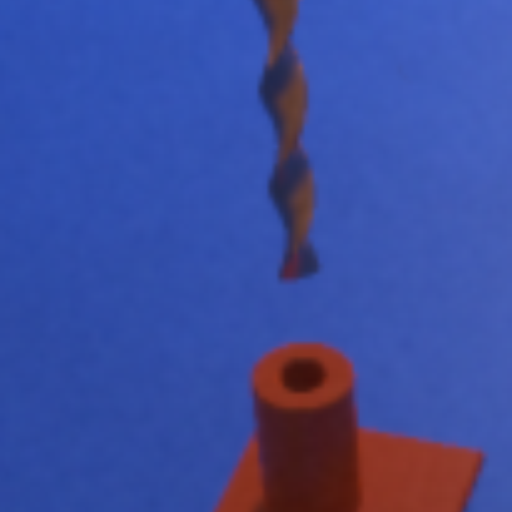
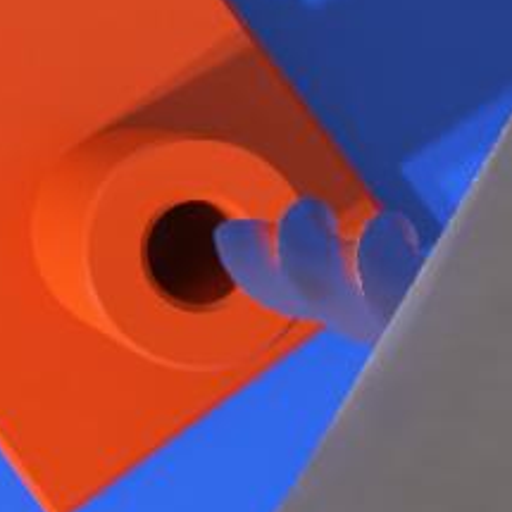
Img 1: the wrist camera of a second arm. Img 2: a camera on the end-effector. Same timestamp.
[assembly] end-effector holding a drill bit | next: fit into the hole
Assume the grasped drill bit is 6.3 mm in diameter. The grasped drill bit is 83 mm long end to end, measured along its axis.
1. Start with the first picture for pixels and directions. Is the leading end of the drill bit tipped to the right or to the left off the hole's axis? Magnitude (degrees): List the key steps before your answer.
Leading end at (298, 272)
30 mm back along its center line: (283, 91)
If it were straight, that would be at (283, 91)
The difference has a component of 0.0 px to the right
At about 7.87 px/mm, that's 0.0 / 7.87 = 0.0 mm
Its tail end leans asin(0.0 / 30) = 0° that way
So: 0°
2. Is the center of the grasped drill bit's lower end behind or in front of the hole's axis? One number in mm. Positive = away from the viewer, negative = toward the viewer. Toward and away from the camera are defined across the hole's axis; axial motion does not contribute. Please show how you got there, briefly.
Leading end at (298, 272), hole at (302, 374)
Gap along the axis ≈ 20.0 mm
Pushed straight in, it lands at (308, 380)
Its miss has a component of 6.1 px toward the viewer
Scale that way ≈ 4.74 px/mm
Offset = 6.1 / 4.74 = 1.3 mm
So: -1.3
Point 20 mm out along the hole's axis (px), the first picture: (292, 267)
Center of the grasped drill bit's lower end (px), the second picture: (269, 247)
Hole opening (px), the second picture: (200, 252)
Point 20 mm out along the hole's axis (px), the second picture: (269, 275)
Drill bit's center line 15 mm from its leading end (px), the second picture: (335, 265)
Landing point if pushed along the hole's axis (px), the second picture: (200, 228)
